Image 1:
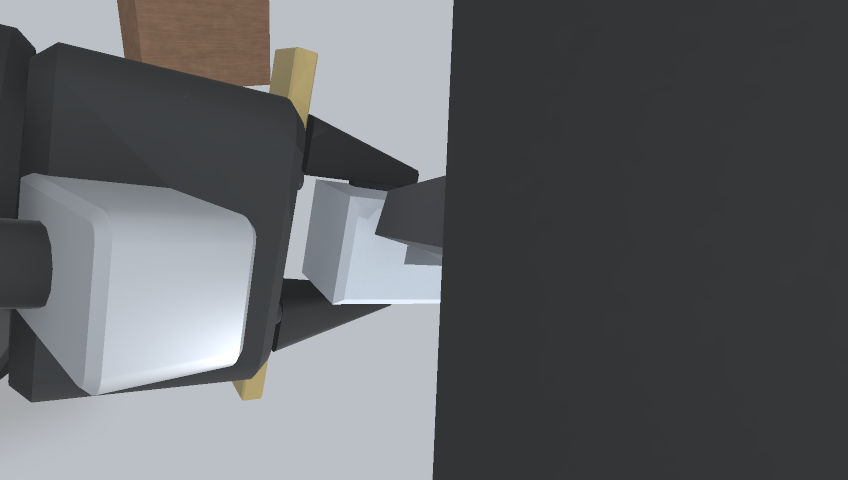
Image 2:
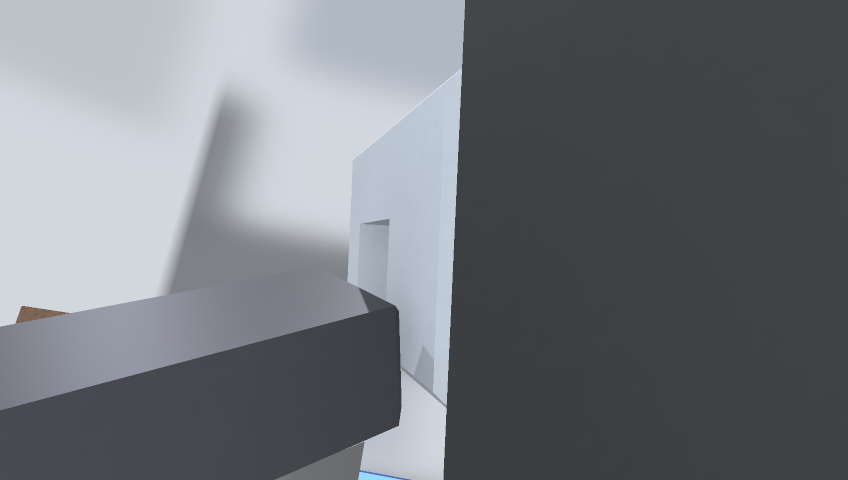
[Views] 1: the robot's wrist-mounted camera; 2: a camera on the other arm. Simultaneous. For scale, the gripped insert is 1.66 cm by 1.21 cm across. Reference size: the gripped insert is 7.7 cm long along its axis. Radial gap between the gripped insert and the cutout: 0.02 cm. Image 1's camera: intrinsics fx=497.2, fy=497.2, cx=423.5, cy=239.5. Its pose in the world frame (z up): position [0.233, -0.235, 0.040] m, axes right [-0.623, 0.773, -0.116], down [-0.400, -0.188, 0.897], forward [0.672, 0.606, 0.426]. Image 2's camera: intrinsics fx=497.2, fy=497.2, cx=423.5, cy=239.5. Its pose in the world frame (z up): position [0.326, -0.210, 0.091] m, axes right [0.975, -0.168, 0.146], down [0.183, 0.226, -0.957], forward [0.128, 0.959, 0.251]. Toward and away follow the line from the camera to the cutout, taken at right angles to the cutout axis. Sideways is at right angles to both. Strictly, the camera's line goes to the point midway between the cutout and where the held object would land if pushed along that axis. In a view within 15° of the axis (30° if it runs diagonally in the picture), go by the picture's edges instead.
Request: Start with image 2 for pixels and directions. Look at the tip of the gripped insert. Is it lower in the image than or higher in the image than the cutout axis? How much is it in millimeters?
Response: lower, 8 mm
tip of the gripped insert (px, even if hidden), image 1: x=409, y=222

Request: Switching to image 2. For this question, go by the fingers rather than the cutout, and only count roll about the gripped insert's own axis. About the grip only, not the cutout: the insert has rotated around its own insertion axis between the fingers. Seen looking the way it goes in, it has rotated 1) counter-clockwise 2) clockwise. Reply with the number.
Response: 2

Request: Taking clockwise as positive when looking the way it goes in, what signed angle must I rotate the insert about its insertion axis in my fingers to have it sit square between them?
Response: -15°
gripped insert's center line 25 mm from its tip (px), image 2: x=82, y=418
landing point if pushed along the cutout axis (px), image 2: x=390, y=335
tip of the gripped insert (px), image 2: x=363, y=335

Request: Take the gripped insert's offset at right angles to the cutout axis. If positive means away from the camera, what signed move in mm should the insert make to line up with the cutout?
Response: +10 mm

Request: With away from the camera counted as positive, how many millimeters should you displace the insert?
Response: 10 mm
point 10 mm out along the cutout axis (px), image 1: x=452, y=254
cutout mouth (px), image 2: x=370, y=269
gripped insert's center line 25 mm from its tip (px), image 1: x=435, y=223

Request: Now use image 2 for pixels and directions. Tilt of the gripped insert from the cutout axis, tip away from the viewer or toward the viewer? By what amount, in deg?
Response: away, 16°
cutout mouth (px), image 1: x=433, y=244
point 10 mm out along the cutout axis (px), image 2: x=291, y=267
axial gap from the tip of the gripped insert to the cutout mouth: 3 mm

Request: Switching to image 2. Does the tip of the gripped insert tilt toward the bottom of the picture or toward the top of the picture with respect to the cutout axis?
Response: up

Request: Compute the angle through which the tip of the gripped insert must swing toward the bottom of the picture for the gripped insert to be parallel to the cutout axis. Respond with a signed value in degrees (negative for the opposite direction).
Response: 13
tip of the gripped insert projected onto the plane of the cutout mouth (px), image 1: x=404, y=219
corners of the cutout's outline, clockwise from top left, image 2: x=360, y=223, x=389, y=218, x=384, y=327, x=356, y=309

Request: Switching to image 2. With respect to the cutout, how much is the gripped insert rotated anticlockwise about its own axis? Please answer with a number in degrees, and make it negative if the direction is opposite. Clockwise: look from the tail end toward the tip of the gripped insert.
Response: -11

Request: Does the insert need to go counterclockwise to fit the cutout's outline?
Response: Yes

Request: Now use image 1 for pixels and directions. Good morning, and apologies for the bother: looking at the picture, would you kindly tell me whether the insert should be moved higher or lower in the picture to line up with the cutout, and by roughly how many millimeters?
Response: Lower, by 3 mm

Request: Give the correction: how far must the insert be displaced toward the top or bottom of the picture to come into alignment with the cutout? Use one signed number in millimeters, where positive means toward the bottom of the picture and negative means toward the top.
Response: +3 mm
